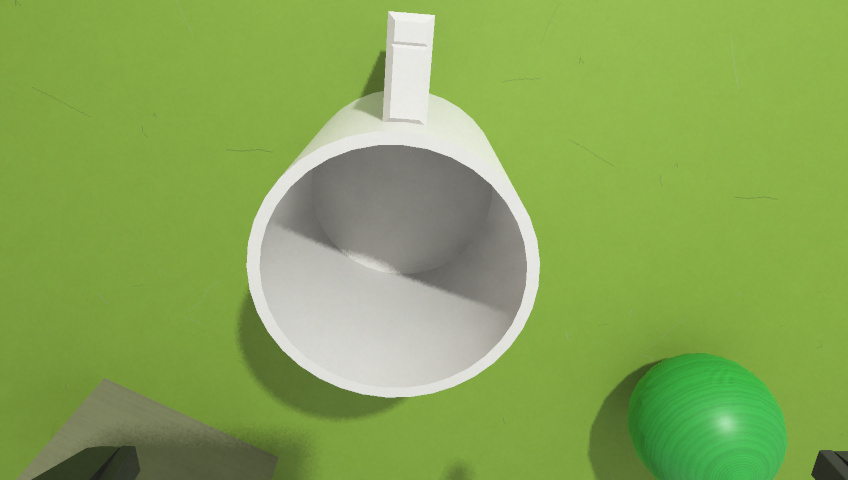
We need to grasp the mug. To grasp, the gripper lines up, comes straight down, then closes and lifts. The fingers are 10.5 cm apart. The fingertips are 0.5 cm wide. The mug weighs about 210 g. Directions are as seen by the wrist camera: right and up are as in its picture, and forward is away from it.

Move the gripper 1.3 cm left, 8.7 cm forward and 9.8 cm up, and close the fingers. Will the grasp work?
Yes.

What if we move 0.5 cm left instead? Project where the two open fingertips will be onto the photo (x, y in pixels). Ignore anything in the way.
[108, 456] and [782, 460]

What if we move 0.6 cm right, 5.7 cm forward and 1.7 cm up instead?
[272, 304] and [683, 308]
